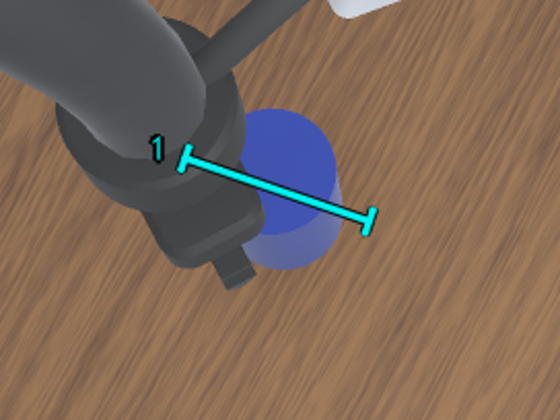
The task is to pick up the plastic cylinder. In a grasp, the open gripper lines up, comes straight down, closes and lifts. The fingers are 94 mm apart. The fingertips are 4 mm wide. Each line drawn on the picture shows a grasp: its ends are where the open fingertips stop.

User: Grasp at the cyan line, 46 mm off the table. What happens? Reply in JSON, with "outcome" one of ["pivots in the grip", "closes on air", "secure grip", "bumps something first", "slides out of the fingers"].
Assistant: {"outcome": "secure grip"}
